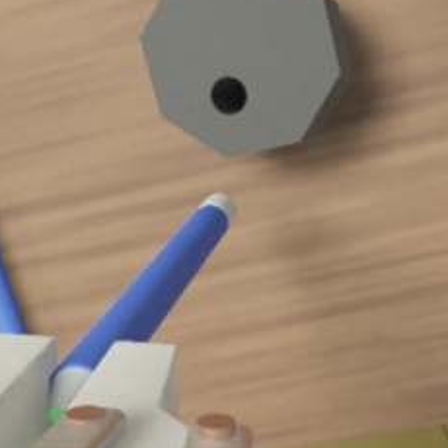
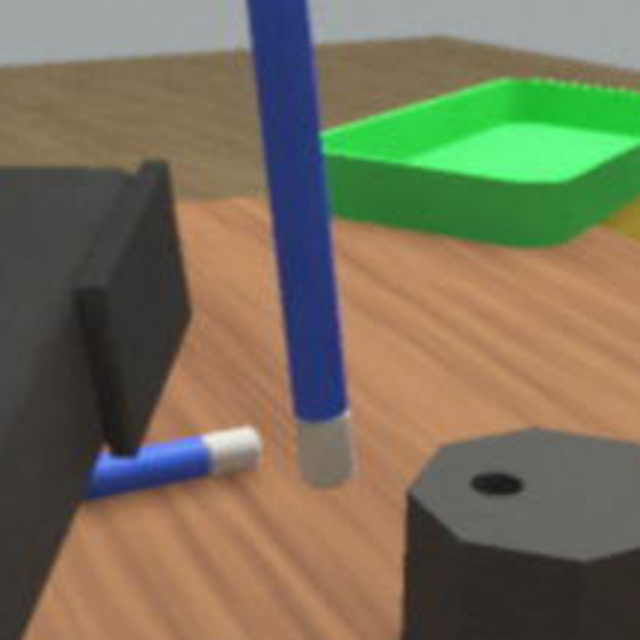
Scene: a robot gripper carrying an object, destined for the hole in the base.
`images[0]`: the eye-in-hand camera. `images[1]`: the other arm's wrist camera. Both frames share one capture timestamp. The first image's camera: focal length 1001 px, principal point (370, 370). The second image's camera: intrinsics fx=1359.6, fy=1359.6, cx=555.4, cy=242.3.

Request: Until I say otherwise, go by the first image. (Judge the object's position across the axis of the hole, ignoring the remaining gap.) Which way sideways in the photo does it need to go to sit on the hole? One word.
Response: right

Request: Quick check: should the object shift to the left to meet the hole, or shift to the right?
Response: It should shift to the right.

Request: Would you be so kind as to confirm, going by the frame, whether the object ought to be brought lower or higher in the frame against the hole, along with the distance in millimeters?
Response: Higher, 27.4 mm

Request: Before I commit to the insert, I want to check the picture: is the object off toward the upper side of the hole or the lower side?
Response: It's off toward the lower side in the picture.

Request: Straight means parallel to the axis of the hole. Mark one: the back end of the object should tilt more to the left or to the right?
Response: left

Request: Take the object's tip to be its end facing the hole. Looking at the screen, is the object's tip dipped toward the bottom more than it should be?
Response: No

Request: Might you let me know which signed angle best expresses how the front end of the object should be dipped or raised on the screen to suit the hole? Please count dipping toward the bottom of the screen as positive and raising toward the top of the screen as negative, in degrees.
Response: +7°
